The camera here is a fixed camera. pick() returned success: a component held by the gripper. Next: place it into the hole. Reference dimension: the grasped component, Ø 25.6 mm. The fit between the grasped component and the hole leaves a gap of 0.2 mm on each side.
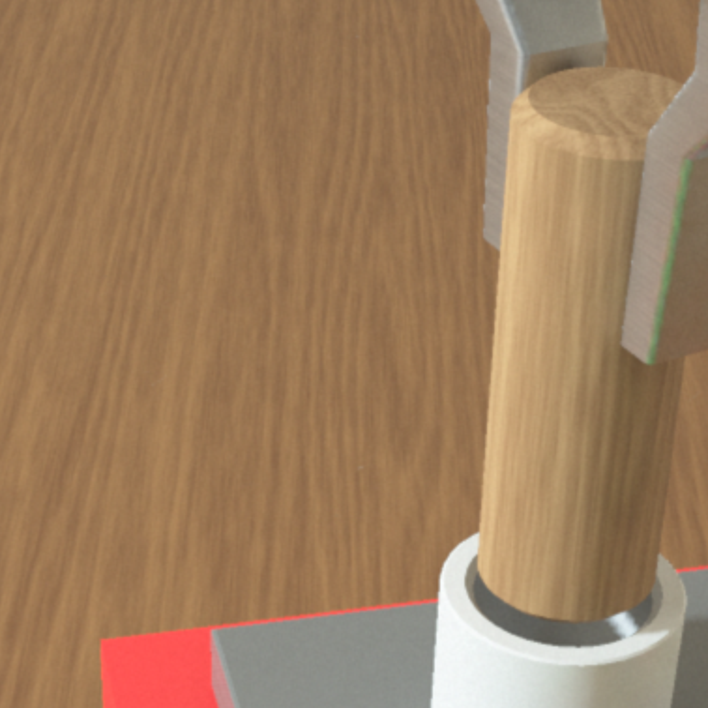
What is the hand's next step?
It's lined up and straight, so slide it straight in.
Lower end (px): (565, 577)
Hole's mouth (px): (563, 586)
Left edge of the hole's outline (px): (474, 575)
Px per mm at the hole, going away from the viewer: 4.1
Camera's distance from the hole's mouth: 30.1 cm
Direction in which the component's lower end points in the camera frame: [-0.04, 0.82, 0.57]
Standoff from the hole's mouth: 1.6 mm
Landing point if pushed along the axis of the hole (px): (564, 586)
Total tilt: 0°
